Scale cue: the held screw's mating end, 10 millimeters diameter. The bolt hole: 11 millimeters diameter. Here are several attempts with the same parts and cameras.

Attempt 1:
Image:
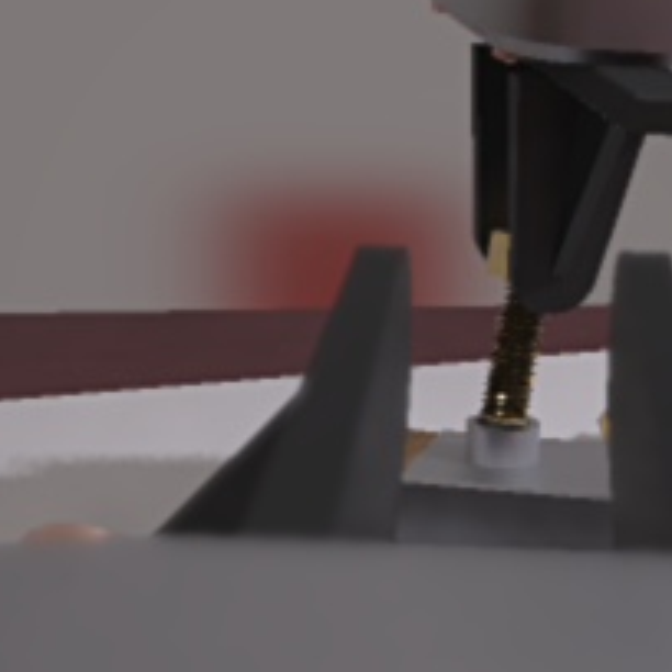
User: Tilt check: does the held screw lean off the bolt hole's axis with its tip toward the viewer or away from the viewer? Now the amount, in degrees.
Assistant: Toward, 8 degrees
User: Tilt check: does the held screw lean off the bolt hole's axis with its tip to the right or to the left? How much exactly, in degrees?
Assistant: Left, 9 degrees
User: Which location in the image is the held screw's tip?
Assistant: (502, 419)

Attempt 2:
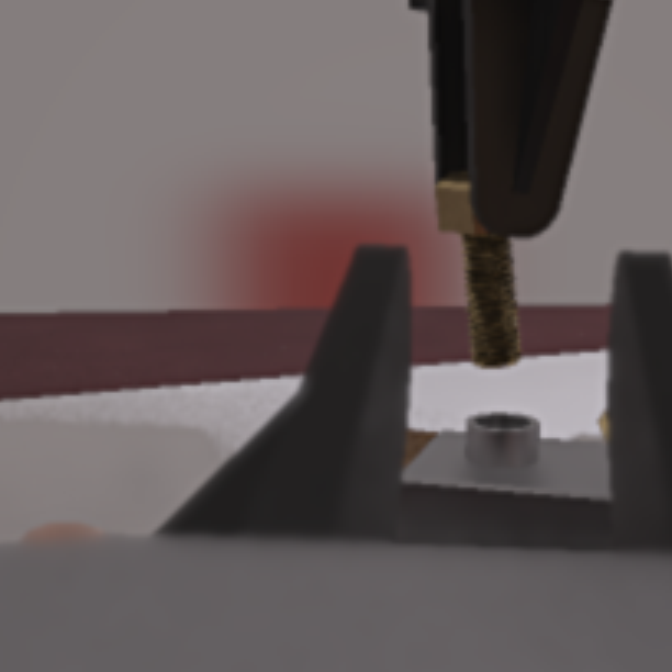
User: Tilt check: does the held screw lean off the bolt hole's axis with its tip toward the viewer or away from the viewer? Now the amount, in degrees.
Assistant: Away, 6 degrees
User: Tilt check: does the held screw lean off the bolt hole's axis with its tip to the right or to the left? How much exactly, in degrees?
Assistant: Right, 6 degrees
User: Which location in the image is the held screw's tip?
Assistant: (496, 361)

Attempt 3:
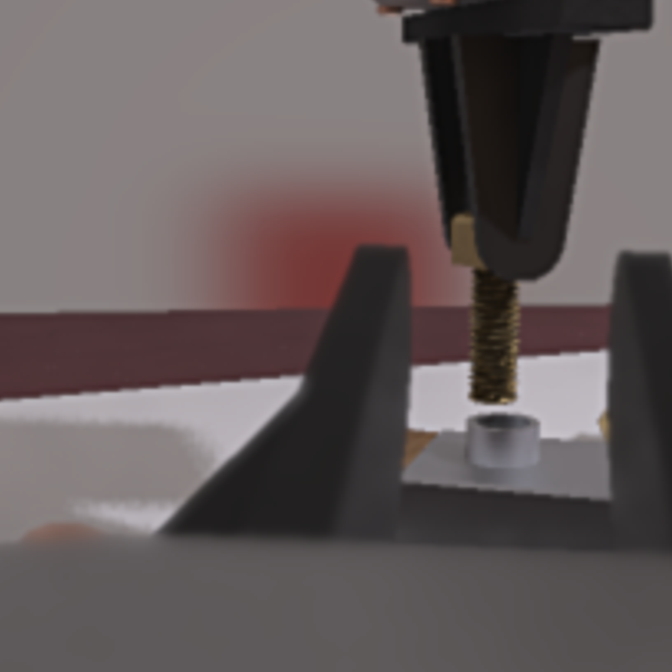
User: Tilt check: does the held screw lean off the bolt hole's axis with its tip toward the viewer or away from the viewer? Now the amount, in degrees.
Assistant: 0 degrees
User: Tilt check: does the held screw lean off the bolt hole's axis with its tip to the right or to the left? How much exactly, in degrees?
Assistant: 0 degrees
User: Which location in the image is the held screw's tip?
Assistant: (492, 399)

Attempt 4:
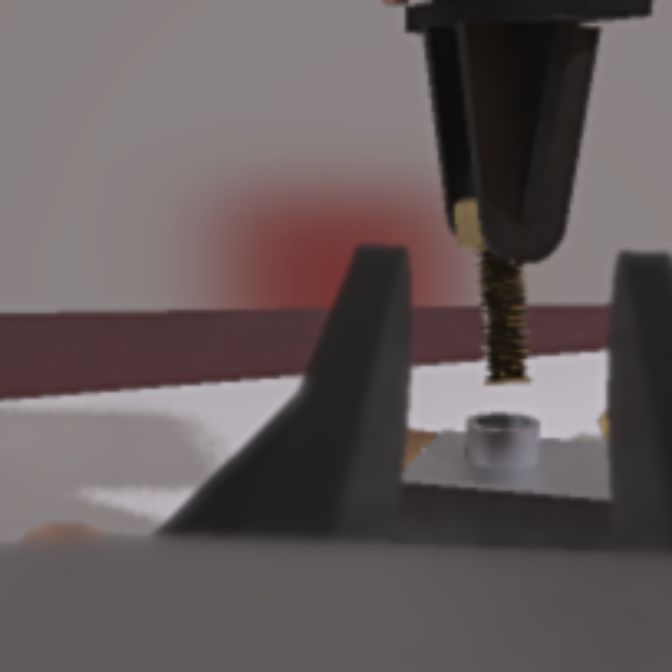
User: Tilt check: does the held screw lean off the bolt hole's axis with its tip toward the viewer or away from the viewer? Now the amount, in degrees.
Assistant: Toward, 15 degrees
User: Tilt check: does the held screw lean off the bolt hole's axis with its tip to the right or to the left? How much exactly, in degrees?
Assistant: Right, 5 degrees
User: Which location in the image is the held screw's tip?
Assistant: (508, 383)

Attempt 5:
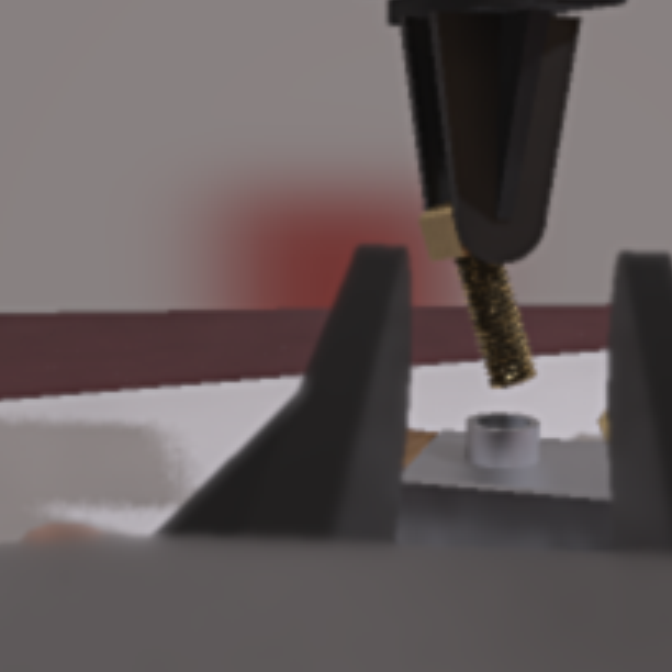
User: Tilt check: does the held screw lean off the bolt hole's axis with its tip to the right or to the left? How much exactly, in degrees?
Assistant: Right, 17 degrees
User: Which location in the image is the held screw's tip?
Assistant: (513, 380)

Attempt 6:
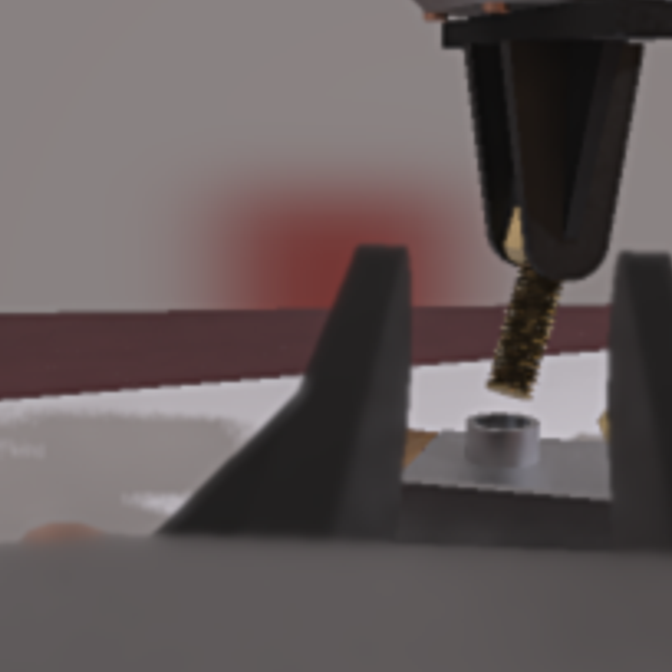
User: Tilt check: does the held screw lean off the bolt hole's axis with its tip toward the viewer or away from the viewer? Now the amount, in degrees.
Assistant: Toward, 21 degrees
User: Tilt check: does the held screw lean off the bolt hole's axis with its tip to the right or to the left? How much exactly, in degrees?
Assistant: Left, 14 degrees
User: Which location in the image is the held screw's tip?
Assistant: (508, 393)

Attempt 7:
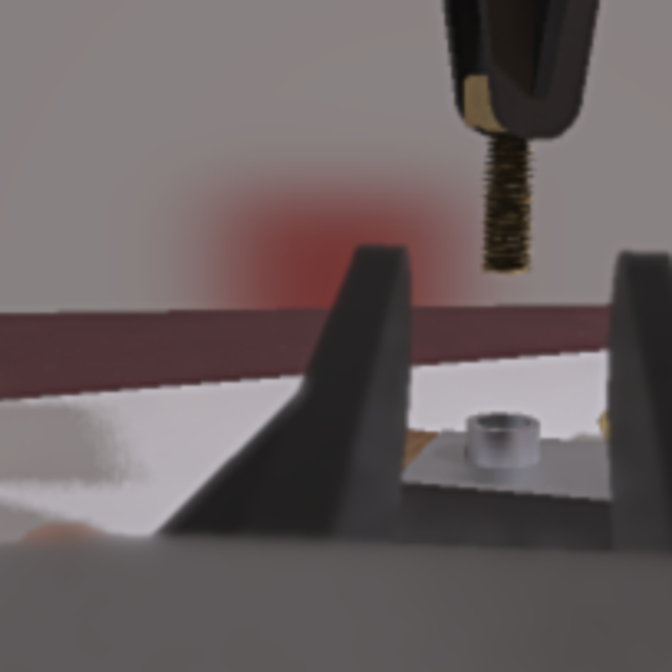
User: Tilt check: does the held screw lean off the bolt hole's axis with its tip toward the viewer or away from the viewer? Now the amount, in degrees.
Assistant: 0 degrees
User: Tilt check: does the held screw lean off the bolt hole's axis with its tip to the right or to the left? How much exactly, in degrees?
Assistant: 0 degrees
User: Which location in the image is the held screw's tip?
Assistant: (506, 270)

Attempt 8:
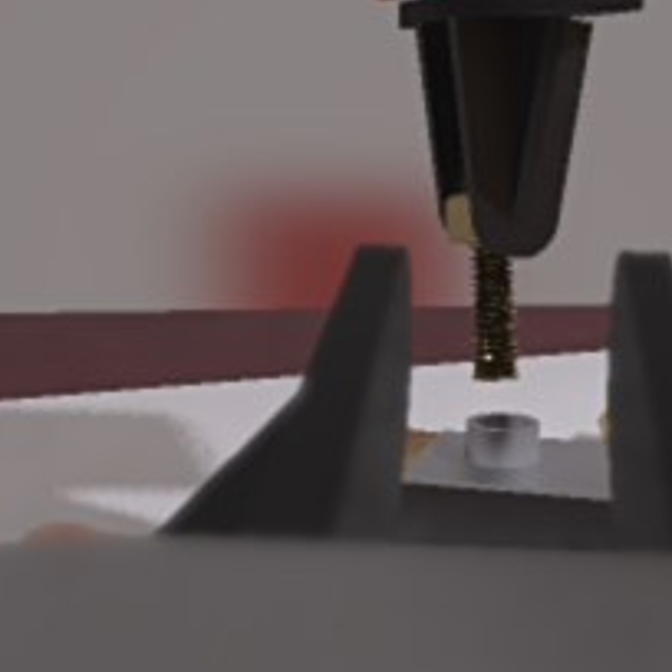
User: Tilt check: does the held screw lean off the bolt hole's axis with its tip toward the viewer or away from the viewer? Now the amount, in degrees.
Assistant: Toward, 8 degrees
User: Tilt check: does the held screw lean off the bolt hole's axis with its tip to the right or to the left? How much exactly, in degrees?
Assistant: Right, 3 degrees
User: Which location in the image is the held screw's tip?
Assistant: (496, 379)
